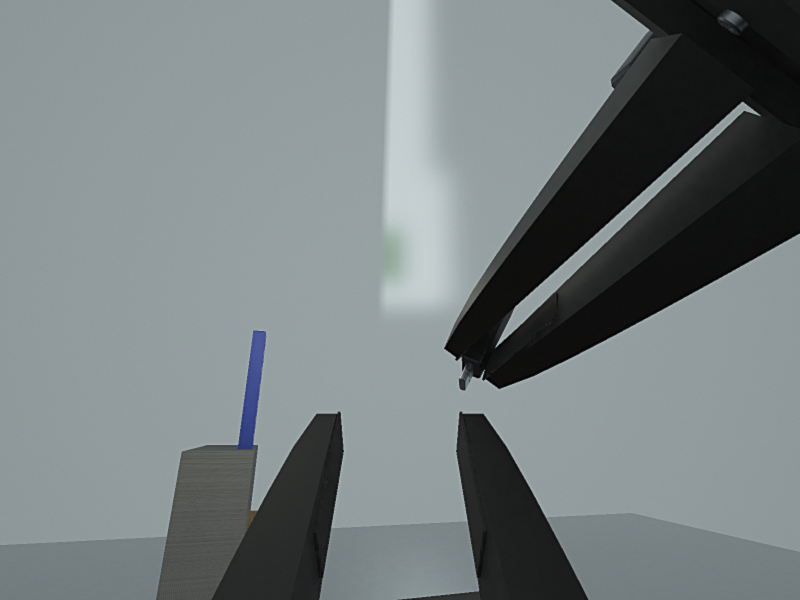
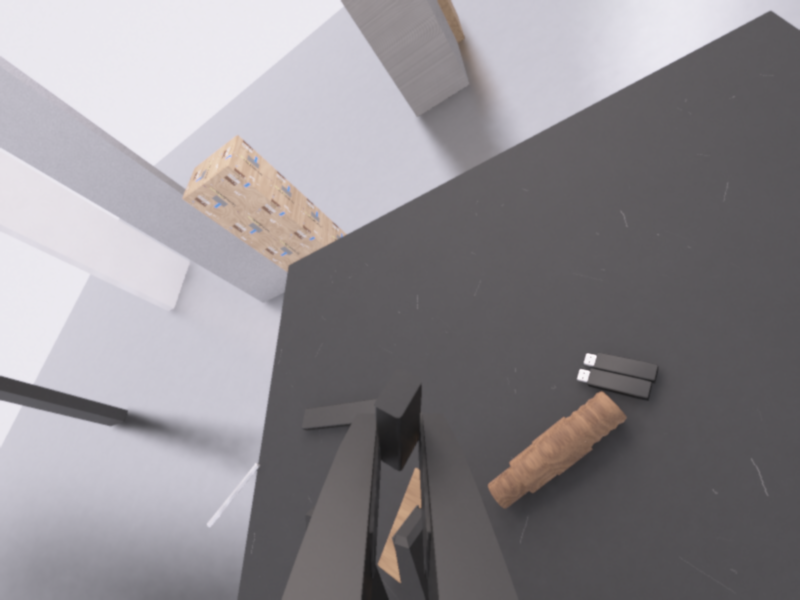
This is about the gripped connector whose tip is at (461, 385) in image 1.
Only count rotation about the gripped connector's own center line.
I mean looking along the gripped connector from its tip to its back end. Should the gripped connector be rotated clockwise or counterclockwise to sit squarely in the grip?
Clockwise
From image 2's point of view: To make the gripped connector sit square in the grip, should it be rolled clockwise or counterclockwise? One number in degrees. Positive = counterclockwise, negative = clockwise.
30
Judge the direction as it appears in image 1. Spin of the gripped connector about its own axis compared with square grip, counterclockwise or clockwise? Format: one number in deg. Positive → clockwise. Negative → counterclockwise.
-30
